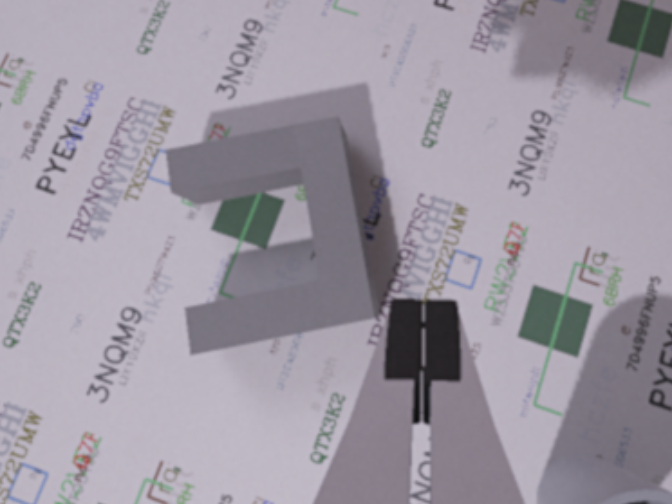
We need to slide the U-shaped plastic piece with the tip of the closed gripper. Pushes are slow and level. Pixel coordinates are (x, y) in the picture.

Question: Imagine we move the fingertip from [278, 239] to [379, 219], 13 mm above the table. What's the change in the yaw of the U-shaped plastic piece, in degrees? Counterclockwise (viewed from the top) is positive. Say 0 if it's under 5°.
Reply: 0
